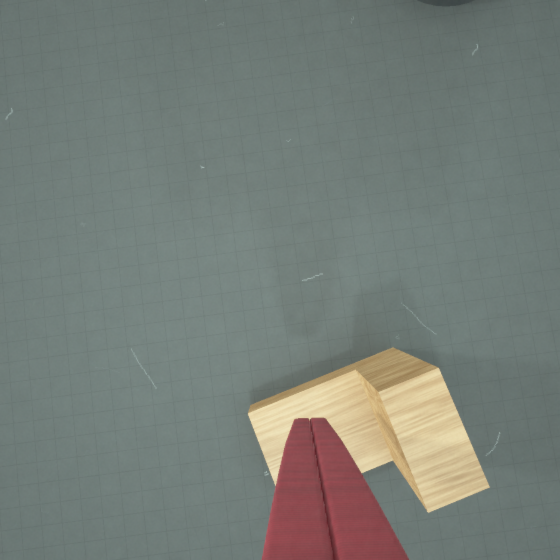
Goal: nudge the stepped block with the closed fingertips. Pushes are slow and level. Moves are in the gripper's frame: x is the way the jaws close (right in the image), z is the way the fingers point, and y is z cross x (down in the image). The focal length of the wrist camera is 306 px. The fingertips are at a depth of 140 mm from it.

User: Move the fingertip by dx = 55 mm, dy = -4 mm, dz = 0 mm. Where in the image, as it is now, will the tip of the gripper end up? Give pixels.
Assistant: [431, 412]

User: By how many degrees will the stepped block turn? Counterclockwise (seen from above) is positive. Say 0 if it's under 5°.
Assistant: -27
